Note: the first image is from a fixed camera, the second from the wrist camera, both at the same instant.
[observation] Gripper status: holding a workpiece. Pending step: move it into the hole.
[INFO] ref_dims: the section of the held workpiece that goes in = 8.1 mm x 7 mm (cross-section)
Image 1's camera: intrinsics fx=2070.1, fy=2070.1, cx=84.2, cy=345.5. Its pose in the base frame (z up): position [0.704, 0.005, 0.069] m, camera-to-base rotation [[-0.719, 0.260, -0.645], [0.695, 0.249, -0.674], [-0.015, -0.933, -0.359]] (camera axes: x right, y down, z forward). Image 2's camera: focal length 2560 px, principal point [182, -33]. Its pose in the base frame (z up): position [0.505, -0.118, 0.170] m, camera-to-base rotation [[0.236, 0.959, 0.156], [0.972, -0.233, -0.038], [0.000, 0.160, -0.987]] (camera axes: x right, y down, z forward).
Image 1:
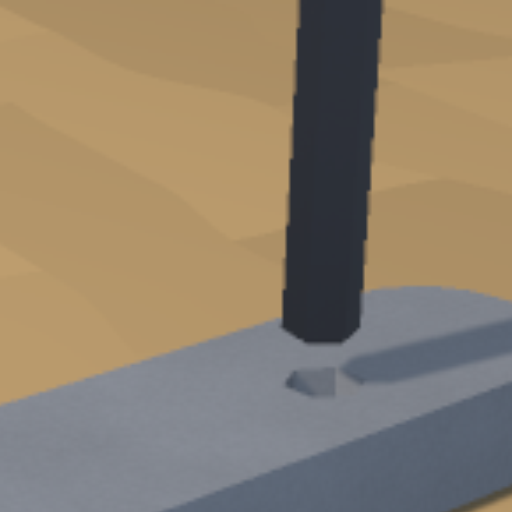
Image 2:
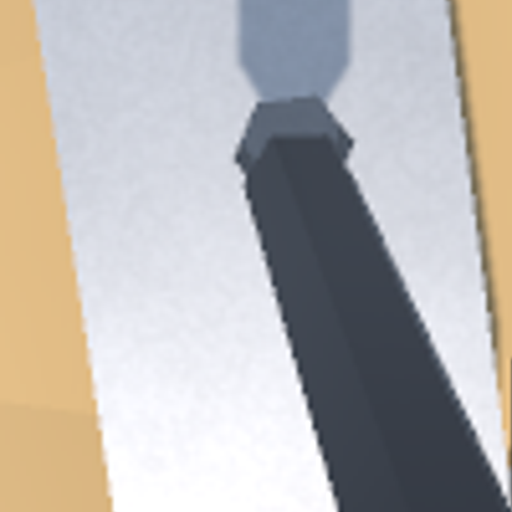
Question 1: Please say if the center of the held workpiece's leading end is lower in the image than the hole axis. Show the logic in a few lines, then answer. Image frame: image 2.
Tip at [299, 181], hole at [293, 150]
Gap along the axis ≈ 5.7 mm
Pushed straight in, it lands at [295, 162]
Its miss has a component of 11.5 px toward the bottom of the picture
Scale that way ≈ 13.42 px/mm
Offset = 11.5 / 13.42 = 0.9 mm
=> yes

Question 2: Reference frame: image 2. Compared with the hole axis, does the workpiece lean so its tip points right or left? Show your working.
Tip at [299, 181]
50 mm back along its center line: [387, 413]
If it were straight, that would be at [343, 418]
The difference has a component of 44.5 px right
At about 19.53 px/mm, that's 44.5 / 19.53 = 2.3 mm
Its tail end leans asin(2.3 / 50) = 3° that way, so its tip points left
=> left

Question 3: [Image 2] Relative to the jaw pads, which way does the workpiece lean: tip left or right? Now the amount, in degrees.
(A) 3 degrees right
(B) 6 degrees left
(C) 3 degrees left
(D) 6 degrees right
C

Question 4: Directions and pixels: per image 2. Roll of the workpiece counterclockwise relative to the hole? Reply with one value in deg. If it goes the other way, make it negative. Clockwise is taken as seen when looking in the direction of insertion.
-8

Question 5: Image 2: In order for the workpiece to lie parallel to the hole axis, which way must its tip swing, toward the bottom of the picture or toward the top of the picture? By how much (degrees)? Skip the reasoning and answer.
0 degrees

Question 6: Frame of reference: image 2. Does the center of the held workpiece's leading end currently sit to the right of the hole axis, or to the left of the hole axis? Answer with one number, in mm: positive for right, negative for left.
0.1
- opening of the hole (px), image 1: [324, 382]
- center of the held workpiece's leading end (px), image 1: [320, 332]
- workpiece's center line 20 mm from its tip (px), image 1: [332, 144]
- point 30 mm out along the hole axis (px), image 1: [333, 99]
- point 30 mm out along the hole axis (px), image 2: [315, 264]
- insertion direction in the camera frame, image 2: [0.00, -0.16, 0.99]
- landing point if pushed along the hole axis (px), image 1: [319, 384]
